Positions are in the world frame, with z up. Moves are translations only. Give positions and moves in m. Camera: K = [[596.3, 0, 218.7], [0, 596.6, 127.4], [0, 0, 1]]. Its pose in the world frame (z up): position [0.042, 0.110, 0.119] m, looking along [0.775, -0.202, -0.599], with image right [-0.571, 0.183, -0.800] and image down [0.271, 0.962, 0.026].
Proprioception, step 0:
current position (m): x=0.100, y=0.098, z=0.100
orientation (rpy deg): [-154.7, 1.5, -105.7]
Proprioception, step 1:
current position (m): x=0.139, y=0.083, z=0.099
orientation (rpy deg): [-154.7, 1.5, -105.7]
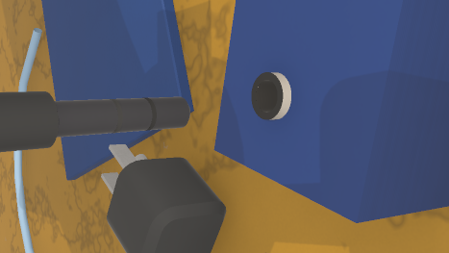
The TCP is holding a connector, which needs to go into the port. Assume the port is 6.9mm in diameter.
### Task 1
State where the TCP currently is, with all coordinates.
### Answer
x=0.139, y=0.083, z=0.099

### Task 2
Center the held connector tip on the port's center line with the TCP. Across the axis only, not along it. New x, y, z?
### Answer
x=0.132, y=0.082, z=0.099

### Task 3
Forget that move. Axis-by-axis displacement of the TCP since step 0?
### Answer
x=0.039, y=-0.015, z=-0.001
